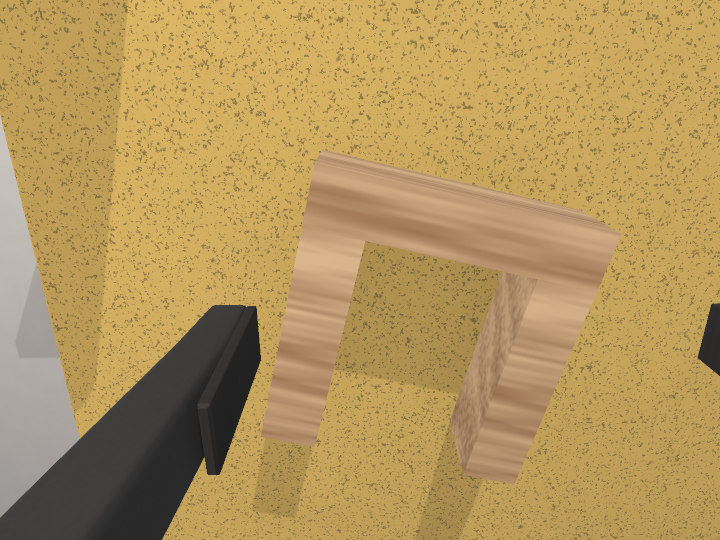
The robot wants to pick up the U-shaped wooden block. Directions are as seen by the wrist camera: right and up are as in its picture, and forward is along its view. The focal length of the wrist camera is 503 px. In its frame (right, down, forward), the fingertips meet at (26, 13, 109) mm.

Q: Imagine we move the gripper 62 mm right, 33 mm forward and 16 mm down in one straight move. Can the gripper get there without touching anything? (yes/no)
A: yes
